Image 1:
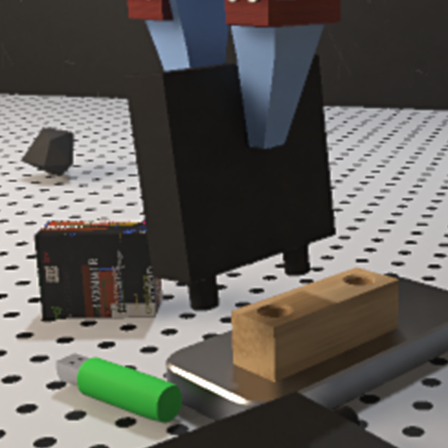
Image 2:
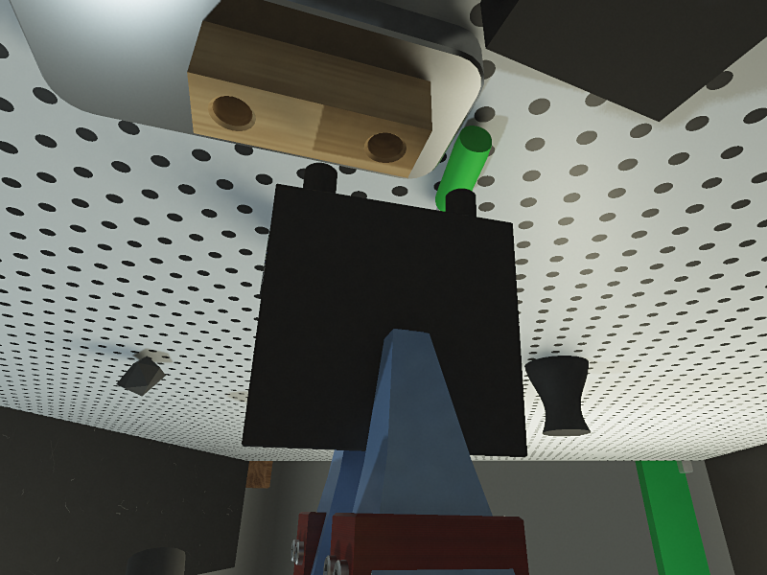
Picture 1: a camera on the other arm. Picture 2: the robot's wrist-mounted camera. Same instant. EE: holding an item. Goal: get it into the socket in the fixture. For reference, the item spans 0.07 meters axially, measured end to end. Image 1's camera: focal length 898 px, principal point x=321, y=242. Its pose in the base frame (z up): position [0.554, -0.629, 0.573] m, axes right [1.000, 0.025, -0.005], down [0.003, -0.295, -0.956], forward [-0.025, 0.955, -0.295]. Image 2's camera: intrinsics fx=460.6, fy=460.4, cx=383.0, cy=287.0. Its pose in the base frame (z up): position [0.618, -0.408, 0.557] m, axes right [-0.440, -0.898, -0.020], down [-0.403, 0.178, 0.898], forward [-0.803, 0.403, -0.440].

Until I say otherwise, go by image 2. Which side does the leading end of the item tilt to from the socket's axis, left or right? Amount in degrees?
0 deg
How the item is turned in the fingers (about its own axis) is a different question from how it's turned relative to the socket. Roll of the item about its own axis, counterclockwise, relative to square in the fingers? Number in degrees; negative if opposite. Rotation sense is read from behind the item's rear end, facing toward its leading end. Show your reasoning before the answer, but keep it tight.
Across its leading end, its midline runs from x=305, y=167 to x=473, y=197
Square in the fingers, that would run from x=305, y=166 to x=472, y=199
So it's rolled about 2° counterclockwise
Answer: 2
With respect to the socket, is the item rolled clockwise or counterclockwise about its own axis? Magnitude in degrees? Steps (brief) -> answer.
Across its leading end, its midline runs from x=305, y=167 to x=473, y=197
Matched to the socket, that would run from x=305, y=166 to x=473, y=198
So it's rolled about 1° counterclockwise
Answer: 1 deg counterclockwise
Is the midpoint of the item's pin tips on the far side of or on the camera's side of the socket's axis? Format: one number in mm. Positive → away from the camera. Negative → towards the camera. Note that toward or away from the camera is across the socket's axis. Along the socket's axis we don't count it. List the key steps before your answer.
Image 2: leading end at x=393, y=183, socket at x=311, y=132
Image 1: leading end at x=253, y=289, socket at x=318, y=294
Let g be the gap along the axis, d the offset away from image 2's camera, and s the offset to the right in image 2
s ≈ 22.5 mm
In image 2 it looks 9.6 mm out along the axis: 0.72 g + 0.69 d - 0.09 s = 9.6
In image 1 it looks -20.4 mm across the axis (right is positive): -0.83 d - 0.55 s = -20.4
Solving: g = 6.9 mm, d = 9.7 mm
Answer: 9.7
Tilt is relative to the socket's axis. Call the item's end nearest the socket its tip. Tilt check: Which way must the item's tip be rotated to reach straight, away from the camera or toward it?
The tip must be rotated 7° away from the camera.
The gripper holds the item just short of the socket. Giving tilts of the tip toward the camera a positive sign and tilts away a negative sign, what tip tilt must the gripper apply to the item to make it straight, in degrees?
-7°
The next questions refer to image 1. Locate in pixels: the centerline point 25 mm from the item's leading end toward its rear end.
x=244, y=211
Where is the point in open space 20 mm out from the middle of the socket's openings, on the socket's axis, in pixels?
x=318, y=236
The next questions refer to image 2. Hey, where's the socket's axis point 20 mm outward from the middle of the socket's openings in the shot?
x=304, y=194
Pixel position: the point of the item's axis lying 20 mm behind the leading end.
x=391, y=249
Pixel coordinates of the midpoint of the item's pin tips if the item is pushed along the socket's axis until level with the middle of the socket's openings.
x=393, y=164
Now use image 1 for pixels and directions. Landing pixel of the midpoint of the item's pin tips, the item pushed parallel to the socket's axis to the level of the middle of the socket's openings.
x=254, y=309
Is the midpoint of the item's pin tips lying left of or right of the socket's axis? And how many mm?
20.9 mm left
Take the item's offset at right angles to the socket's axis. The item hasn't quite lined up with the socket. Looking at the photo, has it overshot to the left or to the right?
It has overshot to the left.
